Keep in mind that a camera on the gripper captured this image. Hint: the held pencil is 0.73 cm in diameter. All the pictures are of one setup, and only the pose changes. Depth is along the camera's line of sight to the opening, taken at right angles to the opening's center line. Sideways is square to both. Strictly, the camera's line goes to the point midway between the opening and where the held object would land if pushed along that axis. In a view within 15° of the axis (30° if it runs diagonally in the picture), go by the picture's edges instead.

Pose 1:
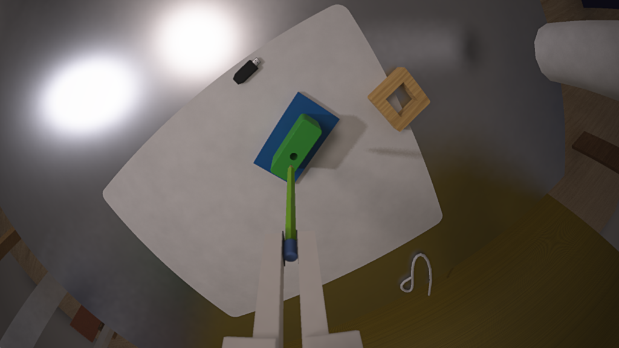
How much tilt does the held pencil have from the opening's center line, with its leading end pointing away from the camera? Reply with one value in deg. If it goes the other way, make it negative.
0
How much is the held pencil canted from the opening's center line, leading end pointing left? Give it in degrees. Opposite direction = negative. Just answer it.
0
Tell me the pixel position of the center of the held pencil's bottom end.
(291, 164)
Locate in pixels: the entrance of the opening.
(293, 156)
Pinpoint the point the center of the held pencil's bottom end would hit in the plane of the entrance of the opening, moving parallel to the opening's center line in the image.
(291, 157)

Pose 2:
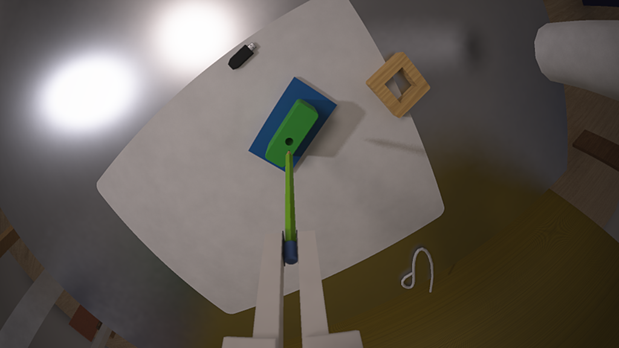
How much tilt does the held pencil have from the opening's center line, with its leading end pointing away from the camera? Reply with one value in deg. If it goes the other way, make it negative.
-8
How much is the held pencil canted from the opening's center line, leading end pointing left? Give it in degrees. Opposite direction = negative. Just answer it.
+1
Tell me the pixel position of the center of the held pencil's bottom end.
(289, 150)
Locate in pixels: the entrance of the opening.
(289, 141)
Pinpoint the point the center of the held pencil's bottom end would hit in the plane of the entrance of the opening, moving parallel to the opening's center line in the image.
(289, 144)

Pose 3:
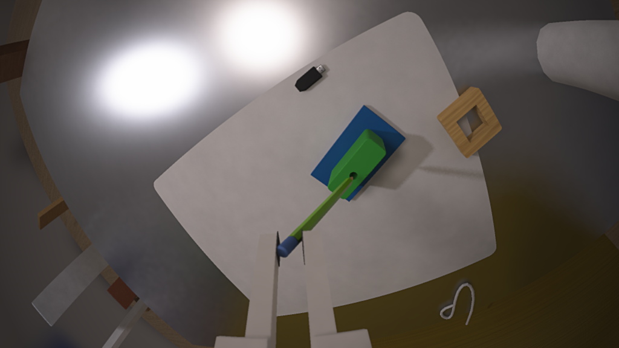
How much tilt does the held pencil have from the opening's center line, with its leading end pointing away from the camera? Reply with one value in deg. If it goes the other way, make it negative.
+5
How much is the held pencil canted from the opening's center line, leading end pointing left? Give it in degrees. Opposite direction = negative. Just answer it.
-15
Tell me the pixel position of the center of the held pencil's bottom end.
(353, 176)
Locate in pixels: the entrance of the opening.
(353, 175)
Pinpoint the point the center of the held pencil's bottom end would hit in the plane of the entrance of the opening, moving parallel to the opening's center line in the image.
(353, 173)

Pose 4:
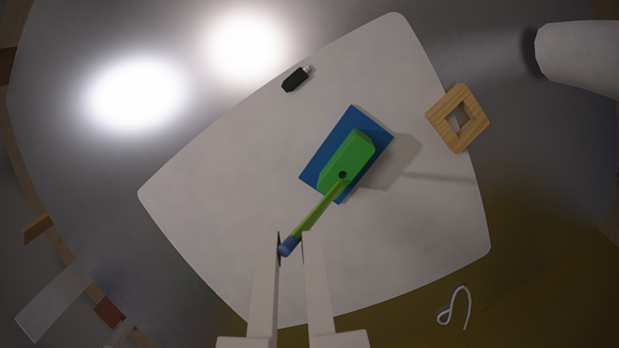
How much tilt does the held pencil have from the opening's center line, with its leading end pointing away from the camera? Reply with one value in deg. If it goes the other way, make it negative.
+5
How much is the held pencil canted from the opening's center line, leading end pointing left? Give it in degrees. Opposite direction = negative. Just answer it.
-14
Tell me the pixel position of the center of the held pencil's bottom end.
(342, 180)
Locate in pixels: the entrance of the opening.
(342, 174)
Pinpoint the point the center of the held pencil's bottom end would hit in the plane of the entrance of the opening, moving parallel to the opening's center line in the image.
(342, 180)

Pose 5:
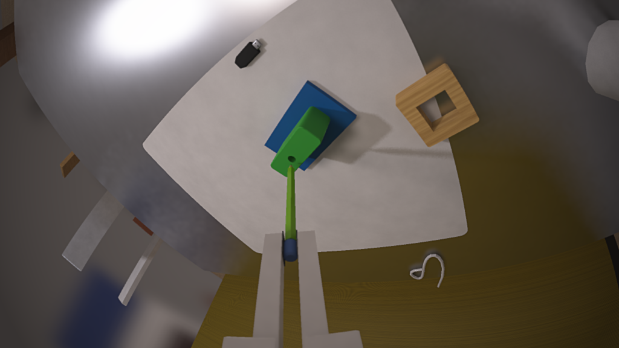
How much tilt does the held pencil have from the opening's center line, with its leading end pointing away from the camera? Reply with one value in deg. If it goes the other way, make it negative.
+28
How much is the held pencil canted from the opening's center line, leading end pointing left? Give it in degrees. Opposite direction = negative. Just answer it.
+9
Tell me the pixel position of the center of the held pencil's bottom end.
(291, 164)
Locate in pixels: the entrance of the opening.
(291, 159)
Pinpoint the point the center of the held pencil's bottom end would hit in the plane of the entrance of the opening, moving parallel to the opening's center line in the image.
(292, 162)

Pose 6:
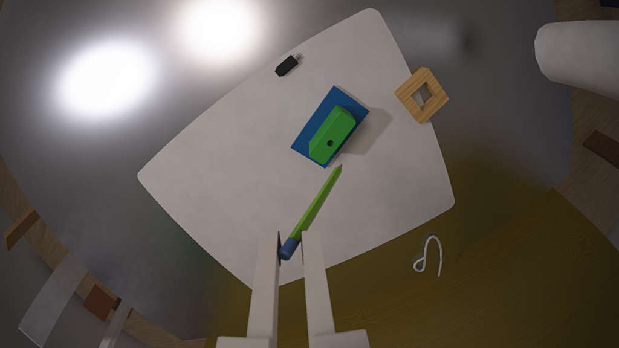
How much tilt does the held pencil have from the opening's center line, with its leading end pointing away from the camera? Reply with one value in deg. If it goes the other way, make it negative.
+8
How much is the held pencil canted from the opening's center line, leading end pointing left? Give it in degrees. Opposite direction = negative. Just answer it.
-19
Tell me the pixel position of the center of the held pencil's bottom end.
(341, 164)
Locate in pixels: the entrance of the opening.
(330, 143)
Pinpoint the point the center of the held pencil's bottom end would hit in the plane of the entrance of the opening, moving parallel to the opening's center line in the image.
(334, 140)
